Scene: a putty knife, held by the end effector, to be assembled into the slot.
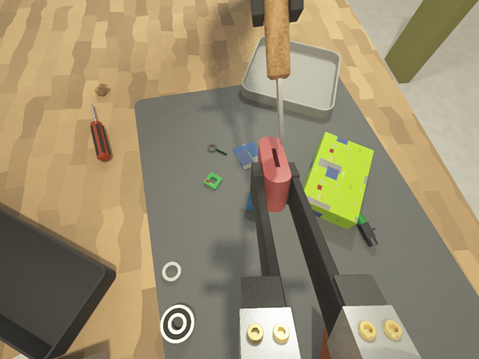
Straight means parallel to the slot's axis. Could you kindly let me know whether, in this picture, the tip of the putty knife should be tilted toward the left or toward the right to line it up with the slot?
The tip should be tilted toward the left.
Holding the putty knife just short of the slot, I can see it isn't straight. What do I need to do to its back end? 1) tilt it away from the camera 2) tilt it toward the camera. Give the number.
2
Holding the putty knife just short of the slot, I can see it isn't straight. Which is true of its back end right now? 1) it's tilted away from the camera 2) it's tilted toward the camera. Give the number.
1
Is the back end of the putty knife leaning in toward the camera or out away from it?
away
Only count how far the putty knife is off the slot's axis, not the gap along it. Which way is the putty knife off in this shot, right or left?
It's off to the right.
